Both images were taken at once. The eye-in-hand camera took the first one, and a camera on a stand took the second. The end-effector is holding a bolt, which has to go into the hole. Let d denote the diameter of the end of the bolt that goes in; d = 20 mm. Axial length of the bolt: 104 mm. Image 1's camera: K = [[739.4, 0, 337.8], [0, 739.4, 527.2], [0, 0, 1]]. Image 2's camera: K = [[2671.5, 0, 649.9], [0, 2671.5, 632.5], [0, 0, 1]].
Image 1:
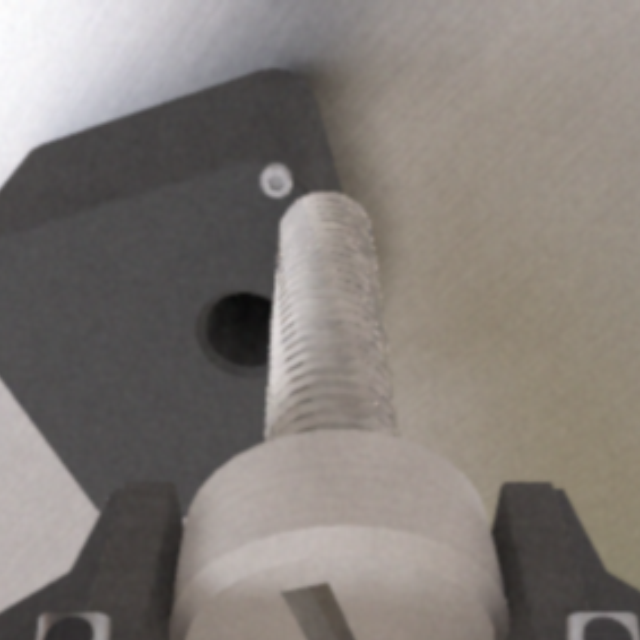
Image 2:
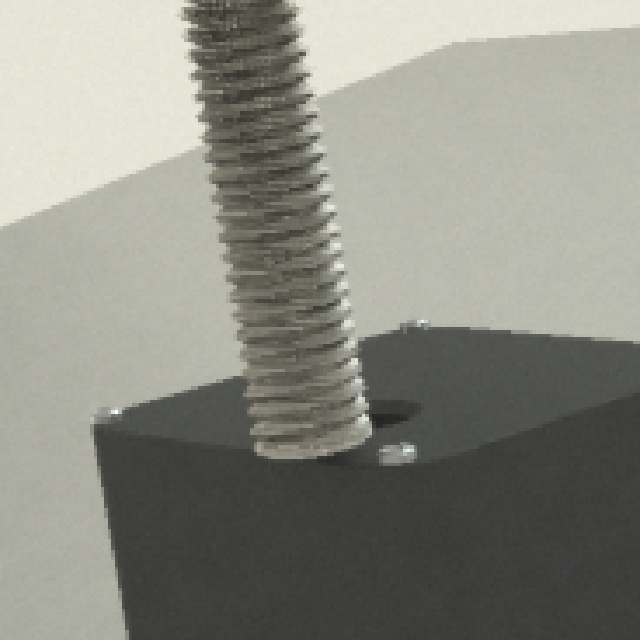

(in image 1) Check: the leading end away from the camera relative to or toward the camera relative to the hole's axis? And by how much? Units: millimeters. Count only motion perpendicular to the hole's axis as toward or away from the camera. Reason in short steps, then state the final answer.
Image 1: leading end at (325, 237), hole at (247, 335)
Image 2: leading end at (314, 443), hole at (354, 416)
Let g be the gap along the axis, d the offset away from image 1's camera, and s the offset to the right in image 1
s ≈ 15.0 mm
In image 1 it looks -22.7 mm out along the axis: 0.53 g + 0.84 d - 0.07 s = -22.7
In image 2 it looks -3.5 mm out along the axis: 0.98 g + 0.21 d - 0.06 s = -3.5
Solving: g = 3.3 mm, d = -27.9 mm
So: toward, 27.9 mm

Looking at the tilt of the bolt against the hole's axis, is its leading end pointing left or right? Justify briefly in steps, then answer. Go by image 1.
Leading end at (325, 237)
50 mm back along its center line: (330, 375)
If it were straight, that would be at (321, 375)
The difference has a component of 8.6 px right
At about 6.17 px/mm, that's 8.6 / 6.17 = 1.4 mm
Its rear end leans asin(1.4 / 50) = 2° that way, so its leading end points left
So: left

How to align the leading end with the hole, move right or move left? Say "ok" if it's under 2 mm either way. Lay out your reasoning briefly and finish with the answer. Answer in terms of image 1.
Leading end at (325, 237), hole at (247, 335)
Gap along the axis ≈ 3.1 mm
Pushed straight in, it lands at (325, 230)
Its miss has a component of 67.2 px right
Scale that way ≈ 4.49 px/mm
Offset = 67.2 / 4.49 = 15.0 mm
So: left
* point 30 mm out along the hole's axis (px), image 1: (234, 413)
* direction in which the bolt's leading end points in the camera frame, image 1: [-0.03, -0.72, 0.69]
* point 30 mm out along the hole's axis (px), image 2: (331, 247)
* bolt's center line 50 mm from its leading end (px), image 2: (262, 140)
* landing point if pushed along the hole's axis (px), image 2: (317, 462)
